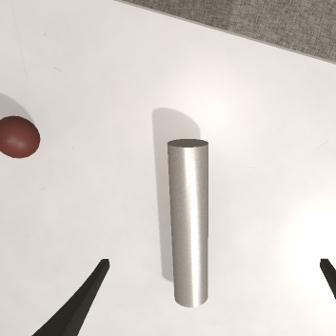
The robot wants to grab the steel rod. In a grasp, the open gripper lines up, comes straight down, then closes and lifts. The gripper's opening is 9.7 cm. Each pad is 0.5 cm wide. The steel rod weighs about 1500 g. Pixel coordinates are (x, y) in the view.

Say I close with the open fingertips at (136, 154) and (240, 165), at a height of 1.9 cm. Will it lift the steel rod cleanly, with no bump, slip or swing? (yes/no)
no
